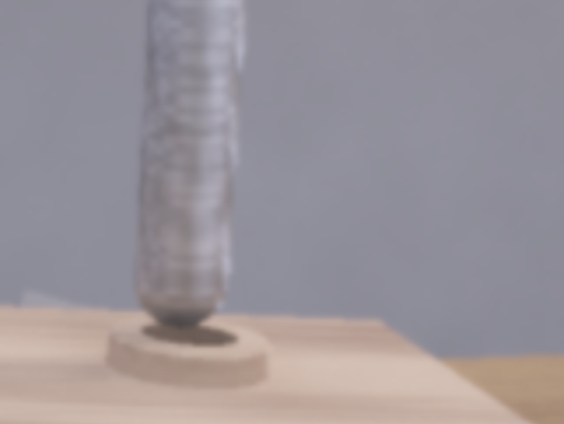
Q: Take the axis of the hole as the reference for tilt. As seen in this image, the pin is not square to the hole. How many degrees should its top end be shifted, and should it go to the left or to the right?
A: 3 degrees, to the right
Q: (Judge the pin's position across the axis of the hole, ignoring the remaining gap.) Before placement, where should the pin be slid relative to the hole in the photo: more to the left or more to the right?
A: It should be slid more to the right.
